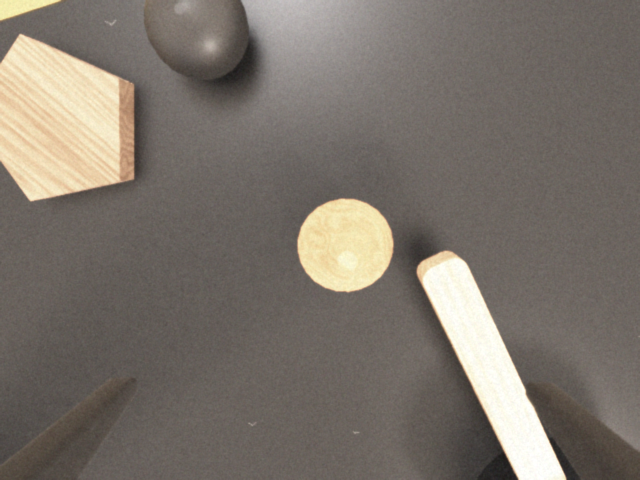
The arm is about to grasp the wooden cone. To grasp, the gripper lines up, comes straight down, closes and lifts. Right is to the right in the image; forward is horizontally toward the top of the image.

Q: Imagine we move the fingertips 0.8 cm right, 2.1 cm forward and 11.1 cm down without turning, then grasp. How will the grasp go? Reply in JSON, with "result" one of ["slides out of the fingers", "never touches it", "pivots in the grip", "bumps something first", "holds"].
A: {"result": "never touches it"}
